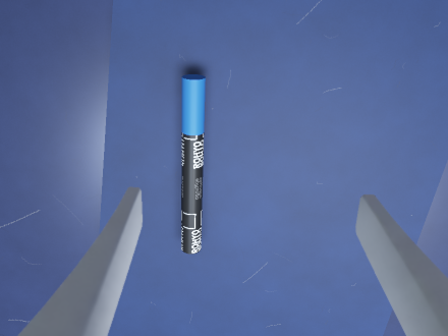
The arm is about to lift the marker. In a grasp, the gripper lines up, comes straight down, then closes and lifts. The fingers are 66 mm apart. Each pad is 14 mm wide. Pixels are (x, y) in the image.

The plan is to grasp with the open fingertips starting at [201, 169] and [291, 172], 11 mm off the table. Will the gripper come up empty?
Yes
